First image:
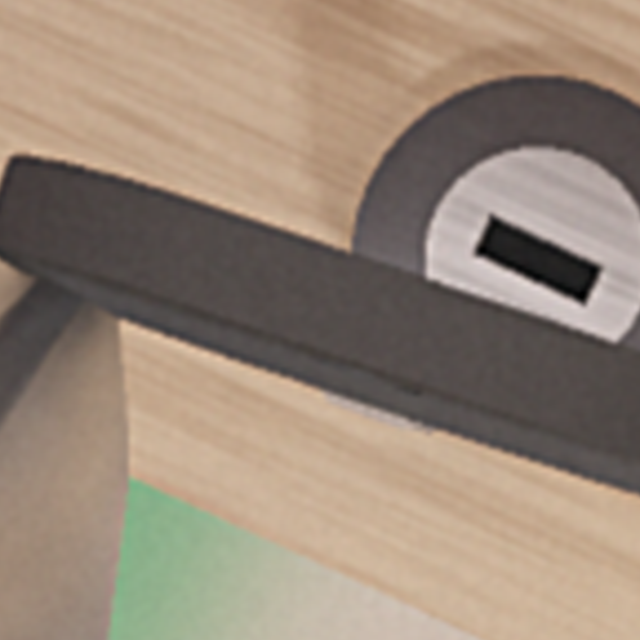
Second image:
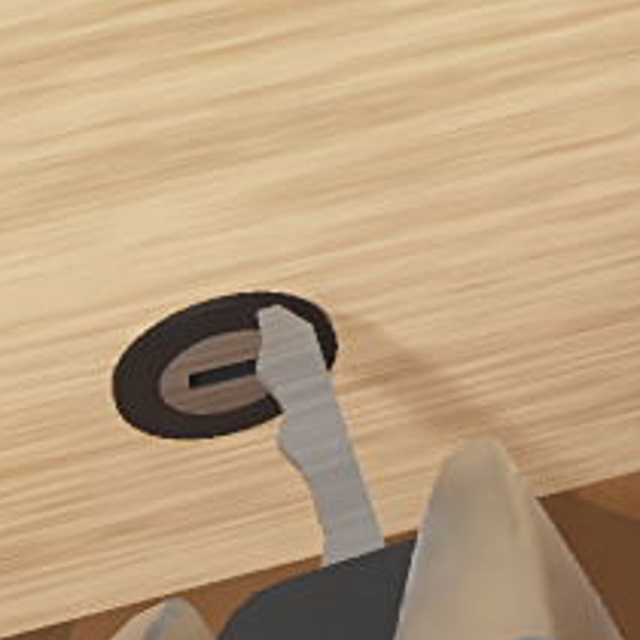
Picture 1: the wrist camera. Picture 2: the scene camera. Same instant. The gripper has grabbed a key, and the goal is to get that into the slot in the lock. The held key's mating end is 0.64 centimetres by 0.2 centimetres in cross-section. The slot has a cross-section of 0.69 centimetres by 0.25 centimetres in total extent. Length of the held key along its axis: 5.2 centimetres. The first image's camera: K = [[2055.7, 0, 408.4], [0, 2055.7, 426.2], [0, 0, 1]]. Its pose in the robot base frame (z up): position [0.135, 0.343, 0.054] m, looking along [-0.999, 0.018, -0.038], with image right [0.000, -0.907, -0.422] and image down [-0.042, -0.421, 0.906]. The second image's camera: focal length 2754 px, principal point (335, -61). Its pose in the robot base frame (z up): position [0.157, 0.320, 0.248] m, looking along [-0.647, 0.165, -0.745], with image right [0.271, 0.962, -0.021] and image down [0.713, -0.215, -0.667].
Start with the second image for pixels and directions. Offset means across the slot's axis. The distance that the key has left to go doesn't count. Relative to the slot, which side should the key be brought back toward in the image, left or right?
Left
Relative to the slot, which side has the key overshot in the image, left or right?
Right
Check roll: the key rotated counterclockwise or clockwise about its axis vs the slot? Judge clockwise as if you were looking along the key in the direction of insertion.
counterclockwise
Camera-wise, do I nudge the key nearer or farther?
farther
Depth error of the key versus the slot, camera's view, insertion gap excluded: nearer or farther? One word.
nearer
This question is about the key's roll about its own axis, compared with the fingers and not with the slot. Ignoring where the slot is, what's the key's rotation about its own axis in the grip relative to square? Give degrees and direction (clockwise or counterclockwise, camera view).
19° clockwise
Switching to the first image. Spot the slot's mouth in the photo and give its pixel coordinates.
(538, 260)
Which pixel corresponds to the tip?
(392, 407)
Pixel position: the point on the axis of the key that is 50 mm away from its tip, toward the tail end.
(379, 320)
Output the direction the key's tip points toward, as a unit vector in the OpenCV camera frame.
[0.00, 0.04, 1.00]
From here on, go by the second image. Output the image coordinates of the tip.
(269, 314)
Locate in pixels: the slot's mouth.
(226, 372)
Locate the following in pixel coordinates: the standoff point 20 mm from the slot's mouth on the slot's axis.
(284, 564)
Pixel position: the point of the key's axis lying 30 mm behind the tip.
(365, 617)
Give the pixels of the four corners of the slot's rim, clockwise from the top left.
(188, 374), (263, 355), (264, 370), (189, 389)
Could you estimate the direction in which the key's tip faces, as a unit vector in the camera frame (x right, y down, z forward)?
[-0.27, -0.71, 0.65]
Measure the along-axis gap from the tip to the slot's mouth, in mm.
2 mm
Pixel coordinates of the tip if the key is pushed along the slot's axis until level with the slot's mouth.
(262, 293)
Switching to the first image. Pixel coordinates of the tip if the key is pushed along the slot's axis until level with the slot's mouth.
(392, 409)
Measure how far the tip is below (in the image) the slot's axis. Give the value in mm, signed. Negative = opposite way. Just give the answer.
8
